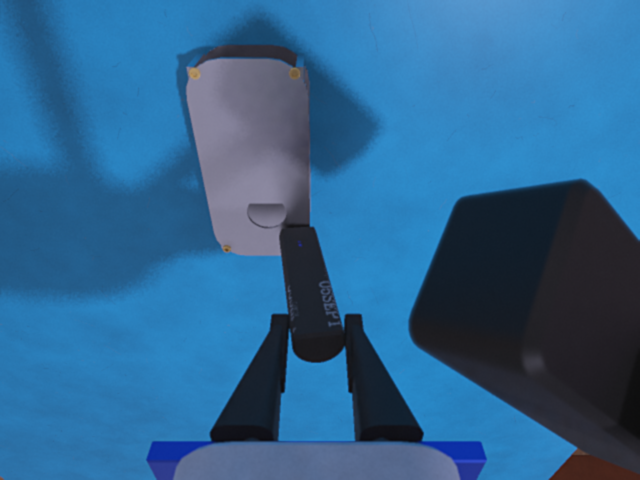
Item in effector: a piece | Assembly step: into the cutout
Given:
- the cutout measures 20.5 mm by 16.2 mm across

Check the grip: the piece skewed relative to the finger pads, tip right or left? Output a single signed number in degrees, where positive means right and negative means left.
-8

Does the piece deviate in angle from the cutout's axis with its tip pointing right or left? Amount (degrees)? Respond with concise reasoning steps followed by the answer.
Tip at [297, 235]
50 mm back along its center line: [309, 294]
If it were straight, that would be at [293, 306]
The difference has a component of 13.8 px right
At about 2.3 px/mm, that's 13.8 / 2.3 = 6.0 mm
Its rear end leans asin(6.0 / 50) = 7° that way, so its tip points left
So: 7° left

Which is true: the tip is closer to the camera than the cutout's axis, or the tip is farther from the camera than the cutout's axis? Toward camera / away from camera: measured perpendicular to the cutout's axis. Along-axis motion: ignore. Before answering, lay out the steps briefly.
Tip at [297, 235], cutout at [266, 212]
Gap along the axis ≈ 2.7 mm
Pushed straight in, it lands at [298, 232]
Its miss has a component of 16.1 px farther from the camera
Scale that way ≈ 1.51 px/mm
Offset = 16.1 / 1.51 = 10.7 mm
So: Farther

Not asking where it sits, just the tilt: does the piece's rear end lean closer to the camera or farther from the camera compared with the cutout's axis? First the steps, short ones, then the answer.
Tip at [297, 235]
50 mm back along its center line: [309, 294]
If it were straight, that would be at [293, 306]
The difference has a component of 11.9 px closer to the camera
At about 1.58 px/mm, that's 11.9 / 1.58 = 7.5 mm
Its rear end leans asin(7.5 / 50) = 9° that way, so its tip points farther from the camera
So: Closer
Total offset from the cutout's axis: 20.5 mm
